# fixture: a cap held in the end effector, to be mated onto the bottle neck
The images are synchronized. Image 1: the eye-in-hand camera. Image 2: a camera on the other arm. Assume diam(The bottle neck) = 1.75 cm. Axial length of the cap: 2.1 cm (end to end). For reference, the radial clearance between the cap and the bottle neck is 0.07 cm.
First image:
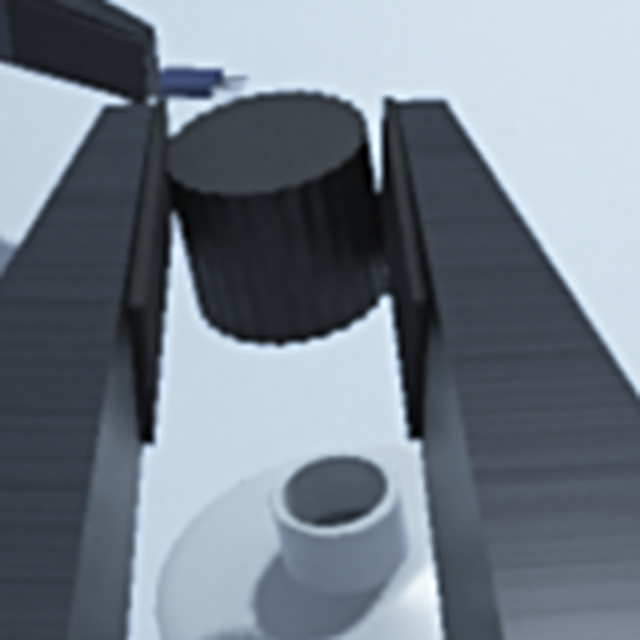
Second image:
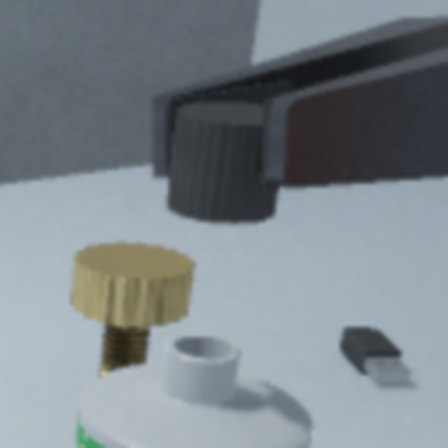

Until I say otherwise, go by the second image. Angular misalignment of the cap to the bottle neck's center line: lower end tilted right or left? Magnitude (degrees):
0 degrees
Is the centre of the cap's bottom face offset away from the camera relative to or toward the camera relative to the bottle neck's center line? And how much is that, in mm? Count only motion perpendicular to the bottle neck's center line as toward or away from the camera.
toward, 1 mm
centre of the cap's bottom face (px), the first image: (294, 287)
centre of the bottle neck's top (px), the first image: (334, 490)
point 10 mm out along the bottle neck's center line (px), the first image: (322, 435)
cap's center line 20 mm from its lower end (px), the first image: (265, 146)
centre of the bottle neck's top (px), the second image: (203, 347)
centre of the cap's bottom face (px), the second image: (220, 209)
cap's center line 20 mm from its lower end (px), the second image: (233, 117)
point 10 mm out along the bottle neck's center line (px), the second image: (209, 307)
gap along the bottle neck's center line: 33 mm
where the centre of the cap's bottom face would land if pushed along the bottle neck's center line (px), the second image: (200, 347)
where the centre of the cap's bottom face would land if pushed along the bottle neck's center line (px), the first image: (335, 485)
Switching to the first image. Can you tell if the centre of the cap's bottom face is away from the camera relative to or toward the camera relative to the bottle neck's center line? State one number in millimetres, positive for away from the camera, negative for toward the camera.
+1
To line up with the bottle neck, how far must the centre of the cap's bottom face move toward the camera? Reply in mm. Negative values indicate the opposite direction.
+1
